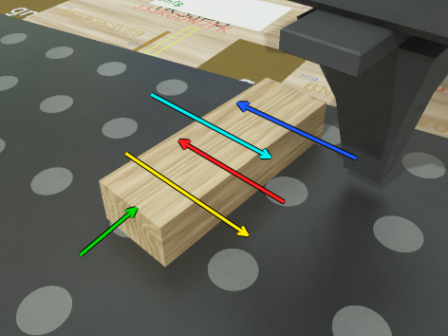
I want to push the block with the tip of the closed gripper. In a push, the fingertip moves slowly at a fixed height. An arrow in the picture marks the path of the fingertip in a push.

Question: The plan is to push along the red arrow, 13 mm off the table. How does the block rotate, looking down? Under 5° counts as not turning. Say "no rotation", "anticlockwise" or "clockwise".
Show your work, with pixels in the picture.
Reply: The push goes from [283, 201] to [180, 140].
In the picture, it goes mostly left.
The center of mass is at [224, 156]. Projected to the push's height, it's at [224, 147].
The push's line passes below the center of mass.
Pushing left, below the center of mass, turns it clockwise.
Answer: clockwise
